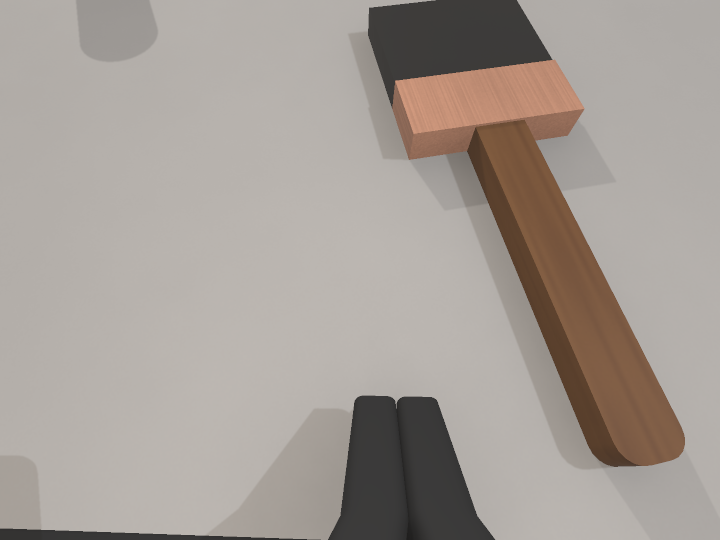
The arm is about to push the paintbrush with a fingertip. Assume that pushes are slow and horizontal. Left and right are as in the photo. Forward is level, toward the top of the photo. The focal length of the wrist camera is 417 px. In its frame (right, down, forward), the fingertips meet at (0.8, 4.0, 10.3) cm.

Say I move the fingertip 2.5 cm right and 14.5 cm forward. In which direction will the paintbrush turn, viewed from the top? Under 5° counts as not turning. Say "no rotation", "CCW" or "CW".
CW
